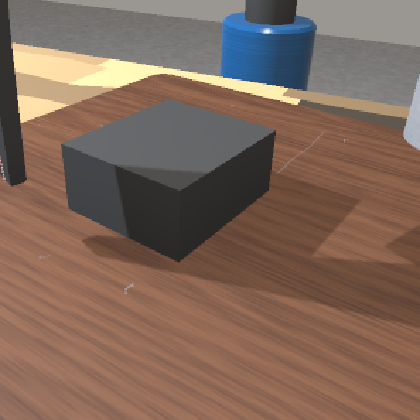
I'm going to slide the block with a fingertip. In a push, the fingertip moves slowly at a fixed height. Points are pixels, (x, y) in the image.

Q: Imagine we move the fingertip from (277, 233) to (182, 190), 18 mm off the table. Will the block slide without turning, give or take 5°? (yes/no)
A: no
